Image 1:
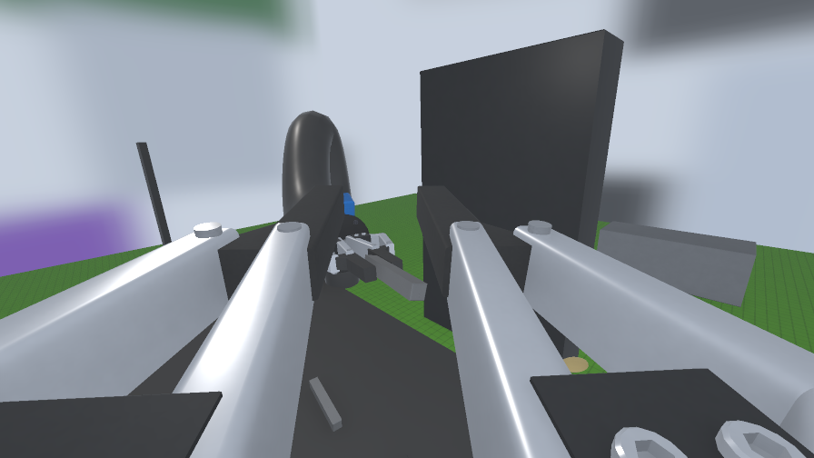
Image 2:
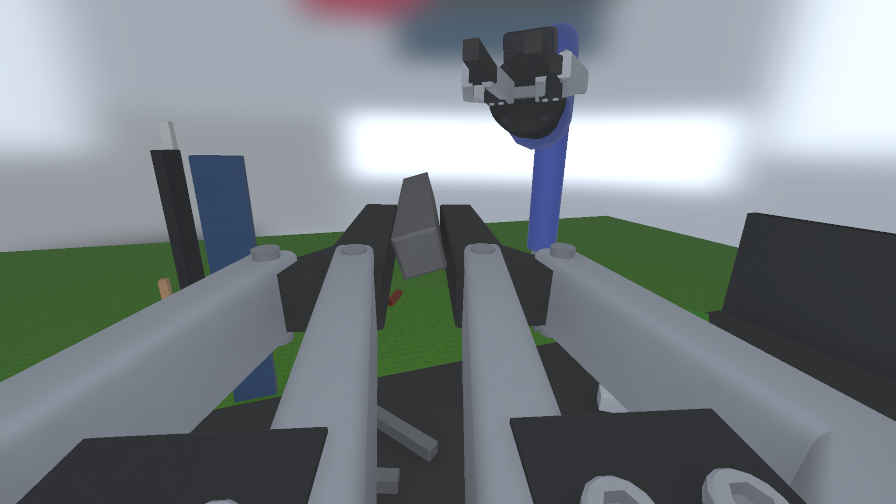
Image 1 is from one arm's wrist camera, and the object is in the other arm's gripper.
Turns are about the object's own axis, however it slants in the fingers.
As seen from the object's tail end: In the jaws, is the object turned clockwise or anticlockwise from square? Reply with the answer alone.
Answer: anticlockwise
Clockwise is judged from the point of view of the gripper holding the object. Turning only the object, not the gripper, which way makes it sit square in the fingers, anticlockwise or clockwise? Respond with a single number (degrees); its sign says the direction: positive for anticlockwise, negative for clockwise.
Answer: -16
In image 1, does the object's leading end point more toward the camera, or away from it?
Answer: toward
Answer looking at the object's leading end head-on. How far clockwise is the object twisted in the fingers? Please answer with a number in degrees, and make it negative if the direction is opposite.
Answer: +16
